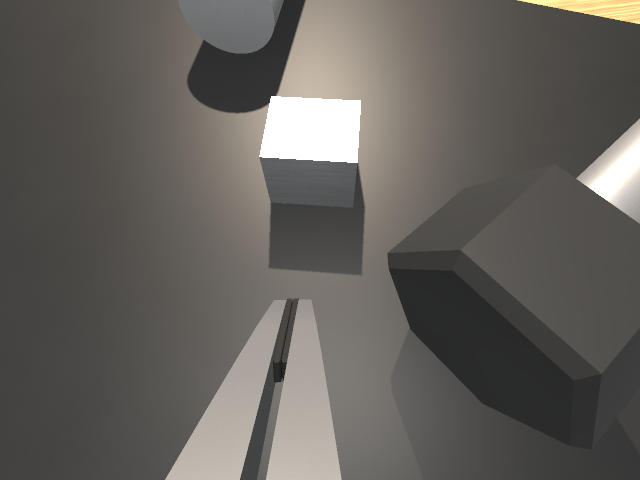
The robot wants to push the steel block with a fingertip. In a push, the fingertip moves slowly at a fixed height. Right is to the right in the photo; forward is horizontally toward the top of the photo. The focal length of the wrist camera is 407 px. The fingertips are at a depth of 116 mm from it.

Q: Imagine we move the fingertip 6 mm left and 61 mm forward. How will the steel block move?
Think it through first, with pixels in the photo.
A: The push goes from (293, 306) to (280, 140).
In the photo, it goes mostly up.
The center of mass is at (313, 154). Projected to the push's height, it's at (313, 146).
The push's line passes left of the center of mass.
Pushing up, left of the center of mass, turns it clockwise.
Answer: It slides, and turns clockwise by about 35° (seen from above).
